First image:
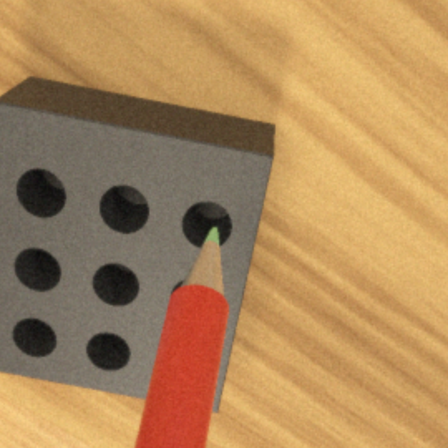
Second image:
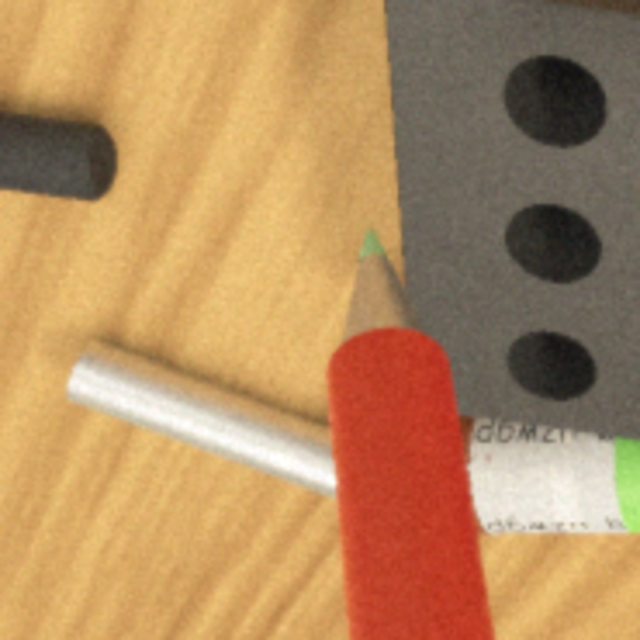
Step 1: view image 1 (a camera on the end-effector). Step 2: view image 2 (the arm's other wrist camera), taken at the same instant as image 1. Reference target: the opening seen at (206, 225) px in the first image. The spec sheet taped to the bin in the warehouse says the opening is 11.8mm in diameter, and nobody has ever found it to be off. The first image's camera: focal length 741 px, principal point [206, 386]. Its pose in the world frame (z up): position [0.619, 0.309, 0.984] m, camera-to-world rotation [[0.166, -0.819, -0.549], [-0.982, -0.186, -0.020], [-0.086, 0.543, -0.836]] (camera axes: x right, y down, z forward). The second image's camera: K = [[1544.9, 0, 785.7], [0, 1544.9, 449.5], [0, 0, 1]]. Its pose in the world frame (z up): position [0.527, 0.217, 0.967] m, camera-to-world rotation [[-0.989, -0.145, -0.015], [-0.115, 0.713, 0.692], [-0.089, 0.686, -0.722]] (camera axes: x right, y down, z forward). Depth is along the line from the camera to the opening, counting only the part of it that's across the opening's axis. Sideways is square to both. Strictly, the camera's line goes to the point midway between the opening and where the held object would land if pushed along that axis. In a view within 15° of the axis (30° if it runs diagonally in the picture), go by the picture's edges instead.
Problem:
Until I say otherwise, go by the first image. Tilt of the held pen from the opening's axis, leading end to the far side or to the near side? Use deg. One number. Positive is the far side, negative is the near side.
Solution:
-20.2

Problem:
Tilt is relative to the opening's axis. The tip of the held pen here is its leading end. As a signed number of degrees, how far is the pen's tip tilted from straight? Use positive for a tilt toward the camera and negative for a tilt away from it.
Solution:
+20.2°

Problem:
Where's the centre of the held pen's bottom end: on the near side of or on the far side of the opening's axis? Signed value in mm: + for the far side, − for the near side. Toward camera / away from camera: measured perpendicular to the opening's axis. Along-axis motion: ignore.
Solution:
-11.8

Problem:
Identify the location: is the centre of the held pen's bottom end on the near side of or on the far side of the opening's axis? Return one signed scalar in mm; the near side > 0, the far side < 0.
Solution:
11.8

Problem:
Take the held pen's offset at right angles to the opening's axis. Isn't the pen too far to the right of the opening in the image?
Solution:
Yes

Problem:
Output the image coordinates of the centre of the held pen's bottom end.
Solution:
[214, 229]

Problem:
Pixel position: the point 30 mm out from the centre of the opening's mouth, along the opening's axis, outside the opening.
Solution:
[194, 279]

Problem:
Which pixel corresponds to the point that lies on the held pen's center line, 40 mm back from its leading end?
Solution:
[180, 397]

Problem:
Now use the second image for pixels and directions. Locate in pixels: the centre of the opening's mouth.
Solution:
[555, 102]

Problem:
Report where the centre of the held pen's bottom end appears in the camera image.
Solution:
[370, 234]

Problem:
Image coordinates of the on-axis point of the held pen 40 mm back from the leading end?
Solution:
[410, 541]

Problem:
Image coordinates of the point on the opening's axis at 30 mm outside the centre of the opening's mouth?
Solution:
[494, 263]

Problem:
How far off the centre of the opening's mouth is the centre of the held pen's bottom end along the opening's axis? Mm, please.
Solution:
31.1 mm

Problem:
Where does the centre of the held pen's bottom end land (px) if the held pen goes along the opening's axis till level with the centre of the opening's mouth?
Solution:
[450, 69]

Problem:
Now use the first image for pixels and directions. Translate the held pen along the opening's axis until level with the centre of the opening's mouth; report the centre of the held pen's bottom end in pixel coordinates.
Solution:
[225, 178]

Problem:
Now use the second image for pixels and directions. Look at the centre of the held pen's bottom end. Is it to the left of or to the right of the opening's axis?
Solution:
left

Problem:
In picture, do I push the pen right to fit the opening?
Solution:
Yes
